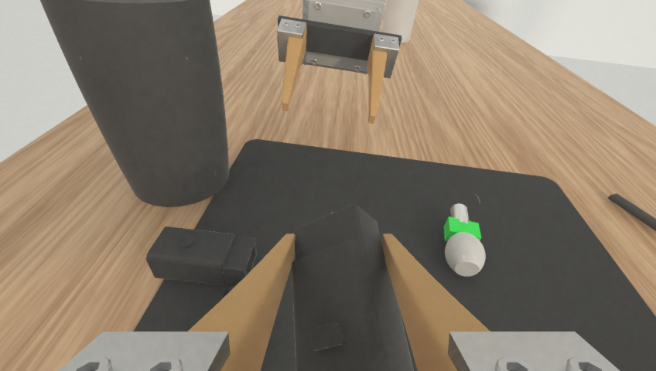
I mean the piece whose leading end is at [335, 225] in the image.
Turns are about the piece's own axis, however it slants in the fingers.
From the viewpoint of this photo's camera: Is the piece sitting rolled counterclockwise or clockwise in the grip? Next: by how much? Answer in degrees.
31 degrees counterclockwise
